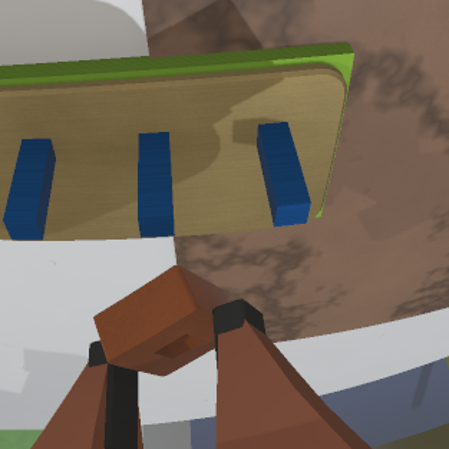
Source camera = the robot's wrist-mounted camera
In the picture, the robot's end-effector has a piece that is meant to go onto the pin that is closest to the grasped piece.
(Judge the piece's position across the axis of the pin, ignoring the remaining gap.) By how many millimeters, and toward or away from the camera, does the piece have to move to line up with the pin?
9 mm toward the camera.

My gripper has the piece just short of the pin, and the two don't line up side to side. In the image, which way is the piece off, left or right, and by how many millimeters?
Right, 1 mm

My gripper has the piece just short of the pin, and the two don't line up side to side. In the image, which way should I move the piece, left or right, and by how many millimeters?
Left, 1 mm

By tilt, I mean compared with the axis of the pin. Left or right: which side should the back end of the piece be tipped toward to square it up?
Left

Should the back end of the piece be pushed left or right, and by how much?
Left, 19°

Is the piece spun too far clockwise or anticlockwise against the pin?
anticlockwise

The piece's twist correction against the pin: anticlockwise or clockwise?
The twist correction is clockwise.

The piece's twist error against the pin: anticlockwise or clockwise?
The twist error is anticlockwise.
